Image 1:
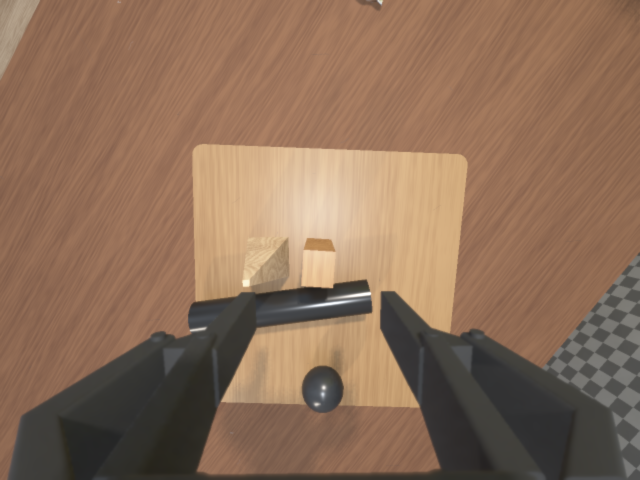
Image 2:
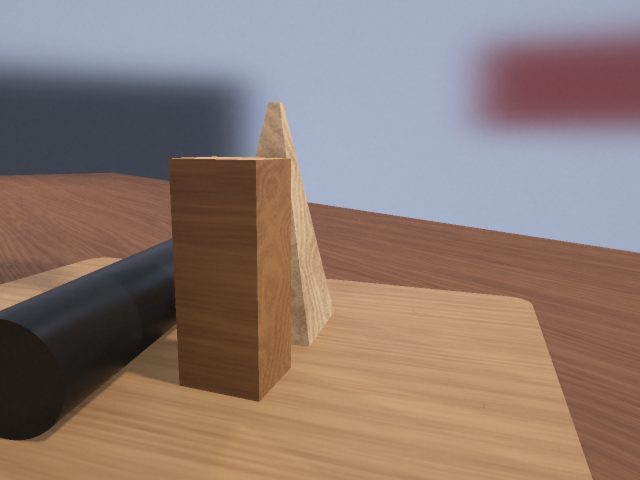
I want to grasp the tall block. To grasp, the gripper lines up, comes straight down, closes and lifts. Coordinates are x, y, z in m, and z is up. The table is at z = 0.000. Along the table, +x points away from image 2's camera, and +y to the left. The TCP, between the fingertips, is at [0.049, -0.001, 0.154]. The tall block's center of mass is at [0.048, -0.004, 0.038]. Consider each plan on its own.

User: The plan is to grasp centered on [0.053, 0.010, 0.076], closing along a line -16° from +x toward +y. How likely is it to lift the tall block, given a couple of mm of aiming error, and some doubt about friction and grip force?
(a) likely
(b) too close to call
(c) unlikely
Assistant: b

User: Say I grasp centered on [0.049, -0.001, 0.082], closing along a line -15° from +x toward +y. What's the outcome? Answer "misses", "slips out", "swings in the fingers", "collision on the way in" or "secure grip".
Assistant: misses

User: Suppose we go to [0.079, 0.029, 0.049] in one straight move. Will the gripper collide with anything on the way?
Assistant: No

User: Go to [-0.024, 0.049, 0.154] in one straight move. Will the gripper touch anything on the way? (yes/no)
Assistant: no

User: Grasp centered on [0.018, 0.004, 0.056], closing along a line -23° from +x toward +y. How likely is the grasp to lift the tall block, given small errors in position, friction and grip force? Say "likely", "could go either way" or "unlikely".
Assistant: unlikely

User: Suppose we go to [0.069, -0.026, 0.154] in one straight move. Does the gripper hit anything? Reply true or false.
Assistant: false

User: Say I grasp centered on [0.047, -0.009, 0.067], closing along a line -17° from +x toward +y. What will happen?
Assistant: It's held firmly, and lifts cleanly.

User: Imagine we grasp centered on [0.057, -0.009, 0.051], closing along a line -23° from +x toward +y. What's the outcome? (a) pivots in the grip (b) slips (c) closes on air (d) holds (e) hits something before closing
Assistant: e
